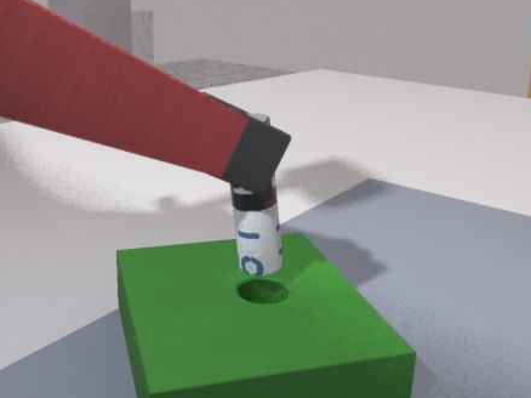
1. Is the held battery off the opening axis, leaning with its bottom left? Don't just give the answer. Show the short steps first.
Bottom at (261, 264)
20 mm back along its center line: (255, 209)
If it were straight, that would be at (263, 208)
The difference has a component of 8.1 px left
At about 3.15 px/mm, that's 8.1 / 3.15 = 2.6 mm
Its tail end leans asin(2.6 / 20) = 7° that way, so its bottom points right
Answer: no

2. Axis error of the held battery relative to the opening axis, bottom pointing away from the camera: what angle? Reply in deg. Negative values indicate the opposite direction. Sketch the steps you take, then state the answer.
If it were straight, the held battery would be seen about 63° from end-on
It's seen about 59° from end-on
Its tail end leans 63 - 59 = 4° closer to the camera, so its bottom points farther from the camera
Answer: 4

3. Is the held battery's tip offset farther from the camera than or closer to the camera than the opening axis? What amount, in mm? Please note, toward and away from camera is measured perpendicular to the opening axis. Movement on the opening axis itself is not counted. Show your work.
Bottom at (261, 264), opening at (263, 289)
Gap along the axis ≈ 7.2 mm
Pushed straight in, it lands at (260, 284)
Its miss has a component of 5.0 px farther from the camera
Scale that way ≈ 1.49 px/mm
Offset = 5.0 / 1.49 = 3.4 mm
Answer: farther, 3.4 mm

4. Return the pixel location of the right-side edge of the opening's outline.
(288, 291)

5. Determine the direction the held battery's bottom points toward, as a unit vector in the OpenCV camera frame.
[0.12, 0.93, 0.35]
